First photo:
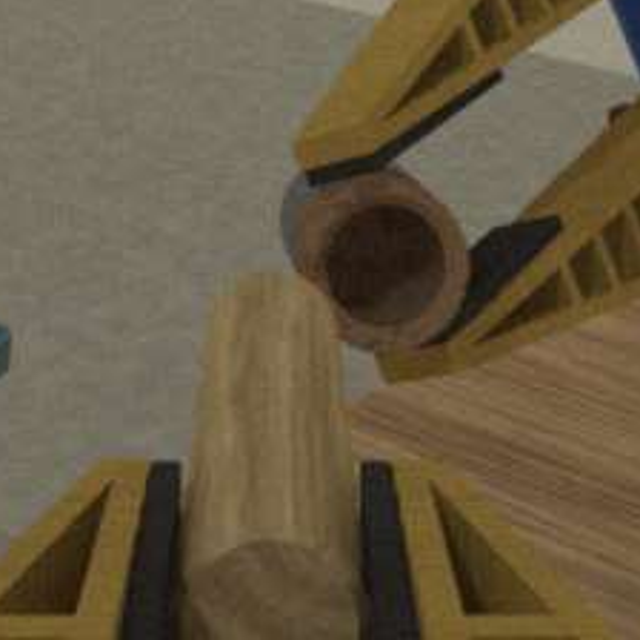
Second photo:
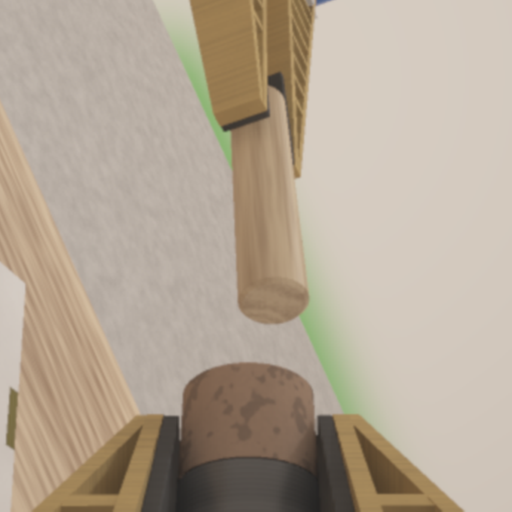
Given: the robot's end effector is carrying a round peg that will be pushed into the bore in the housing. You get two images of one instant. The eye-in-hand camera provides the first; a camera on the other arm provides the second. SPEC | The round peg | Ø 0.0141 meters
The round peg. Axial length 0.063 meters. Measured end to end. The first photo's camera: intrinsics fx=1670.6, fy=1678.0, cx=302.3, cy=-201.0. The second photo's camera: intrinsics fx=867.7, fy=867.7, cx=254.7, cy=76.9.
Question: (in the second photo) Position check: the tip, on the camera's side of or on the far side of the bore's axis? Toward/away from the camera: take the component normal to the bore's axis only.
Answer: far side

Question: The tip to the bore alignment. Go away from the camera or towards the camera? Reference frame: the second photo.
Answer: towards

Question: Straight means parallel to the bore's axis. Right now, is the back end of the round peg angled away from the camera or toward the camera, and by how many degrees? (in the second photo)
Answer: Away from the camera, 6 degrees

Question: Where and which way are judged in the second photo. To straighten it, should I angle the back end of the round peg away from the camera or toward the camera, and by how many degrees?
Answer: Toward the camera, 6 degrees
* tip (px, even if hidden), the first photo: (272, 333)
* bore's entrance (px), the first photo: (387, 268)
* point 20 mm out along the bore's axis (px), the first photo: (414, 304)
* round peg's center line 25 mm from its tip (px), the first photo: (271, 422)
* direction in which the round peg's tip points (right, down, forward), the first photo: [-0.02, -0.01, 1.00]
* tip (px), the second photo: (273, 304)
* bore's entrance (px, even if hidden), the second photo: (248, 394)
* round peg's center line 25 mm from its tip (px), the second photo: (266, 212)
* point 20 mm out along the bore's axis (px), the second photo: (248, 287)
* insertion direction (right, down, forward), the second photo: [0.00, 0.68, -0.74]
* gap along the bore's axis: 27 mm
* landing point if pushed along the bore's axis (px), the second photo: (277, 439)
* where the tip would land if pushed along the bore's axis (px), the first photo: (254, 281)

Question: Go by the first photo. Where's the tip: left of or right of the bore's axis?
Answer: left

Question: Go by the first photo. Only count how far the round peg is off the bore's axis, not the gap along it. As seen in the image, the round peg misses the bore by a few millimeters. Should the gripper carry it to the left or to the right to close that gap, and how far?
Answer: To the right, 16 mm
